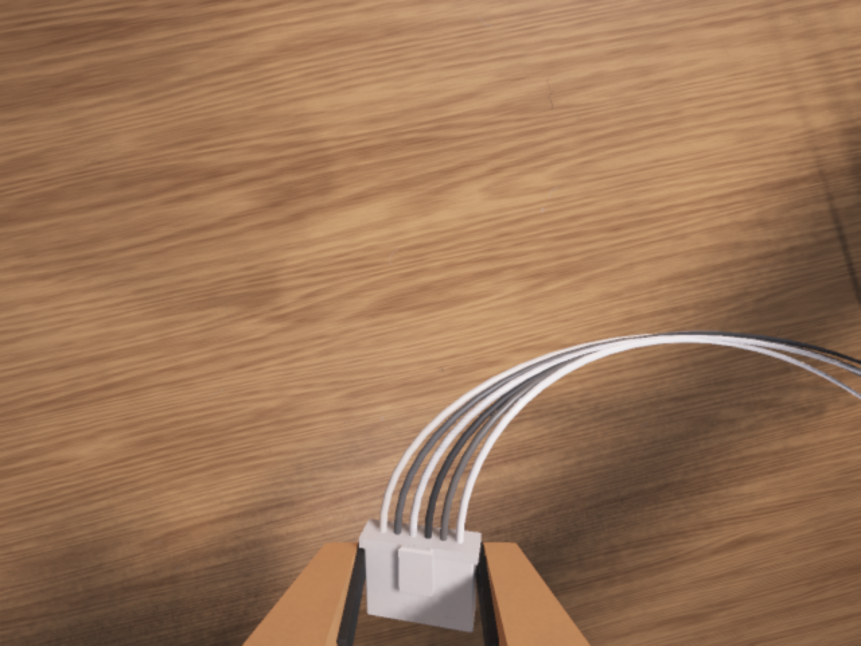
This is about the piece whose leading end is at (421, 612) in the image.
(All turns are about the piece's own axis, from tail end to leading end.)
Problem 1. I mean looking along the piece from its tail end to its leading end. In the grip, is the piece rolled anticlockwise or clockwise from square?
clockwise
